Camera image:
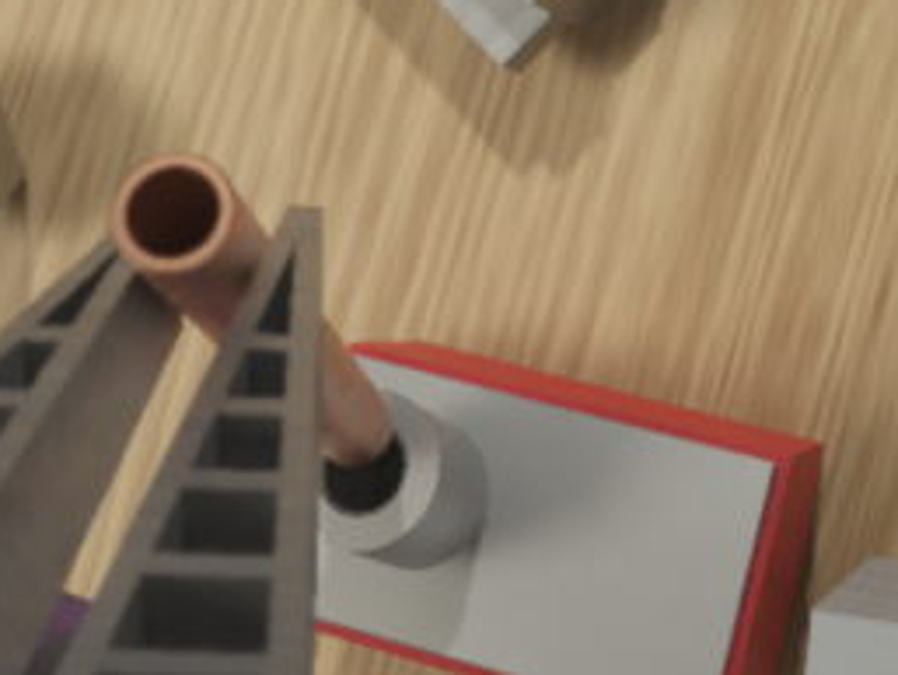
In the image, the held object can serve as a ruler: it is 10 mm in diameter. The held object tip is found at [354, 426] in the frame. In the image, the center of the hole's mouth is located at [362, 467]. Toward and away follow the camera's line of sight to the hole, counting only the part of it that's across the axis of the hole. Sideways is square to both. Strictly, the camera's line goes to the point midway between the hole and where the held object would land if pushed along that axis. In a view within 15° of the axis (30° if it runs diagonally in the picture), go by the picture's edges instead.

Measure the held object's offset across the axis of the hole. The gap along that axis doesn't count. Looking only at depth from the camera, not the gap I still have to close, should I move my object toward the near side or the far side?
Toward the near side.

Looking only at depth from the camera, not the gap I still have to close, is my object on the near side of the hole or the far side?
It's on the far side.

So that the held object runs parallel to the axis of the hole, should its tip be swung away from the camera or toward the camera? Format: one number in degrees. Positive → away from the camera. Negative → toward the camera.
-9.4

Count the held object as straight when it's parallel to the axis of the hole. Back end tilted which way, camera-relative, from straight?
Toward the camera.

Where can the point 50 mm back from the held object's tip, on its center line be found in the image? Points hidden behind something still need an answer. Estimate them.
[292, 353]

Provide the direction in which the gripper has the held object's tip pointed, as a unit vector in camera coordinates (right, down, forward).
[-0.03, 0.40, 0.91]

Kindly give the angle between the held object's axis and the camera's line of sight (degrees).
11.9°

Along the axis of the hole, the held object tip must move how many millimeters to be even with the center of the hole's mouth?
5.1 mm

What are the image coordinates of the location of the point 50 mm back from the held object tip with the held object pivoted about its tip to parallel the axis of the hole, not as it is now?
[209, 353]

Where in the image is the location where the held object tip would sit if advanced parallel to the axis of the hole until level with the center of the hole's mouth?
[366, 432]
